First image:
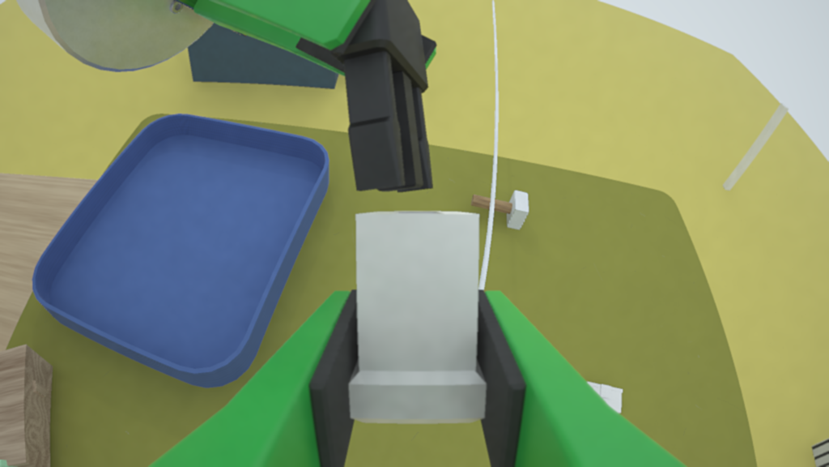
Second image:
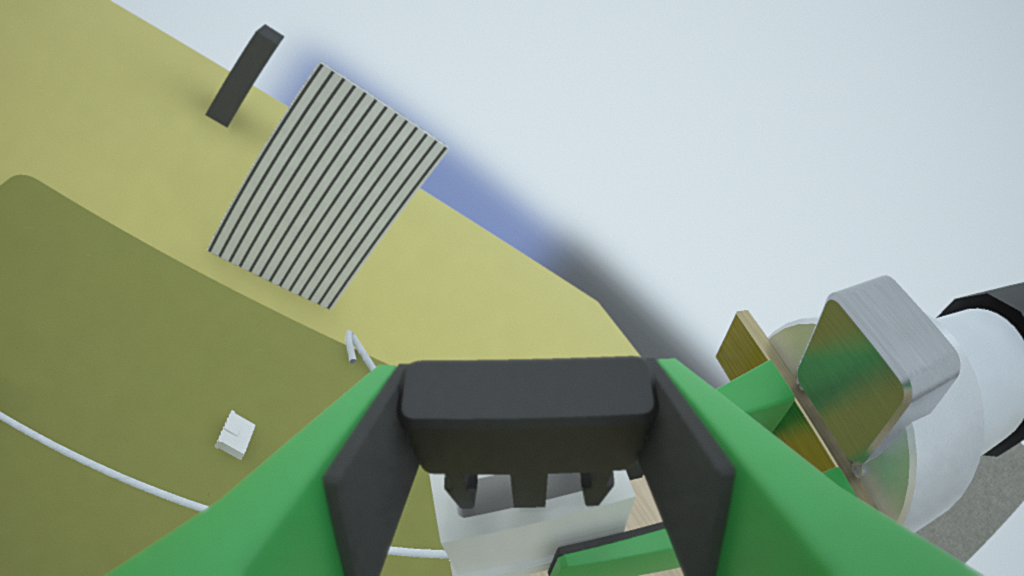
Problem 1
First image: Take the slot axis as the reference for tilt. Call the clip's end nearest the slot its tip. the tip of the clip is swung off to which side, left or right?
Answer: right

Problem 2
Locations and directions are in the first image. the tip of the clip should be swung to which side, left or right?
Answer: left

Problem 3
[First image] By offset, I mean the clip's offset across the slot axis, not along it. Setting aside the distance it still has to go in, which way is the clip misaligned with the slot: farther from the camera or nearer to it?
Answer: Farther

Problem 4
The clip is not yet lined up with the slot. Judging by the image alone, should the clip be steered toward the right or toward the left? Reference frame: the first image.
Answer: Toward the right

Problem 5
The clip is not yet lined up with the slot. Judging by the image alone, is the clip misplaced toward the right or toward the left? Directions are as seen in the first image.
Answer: Toward the left
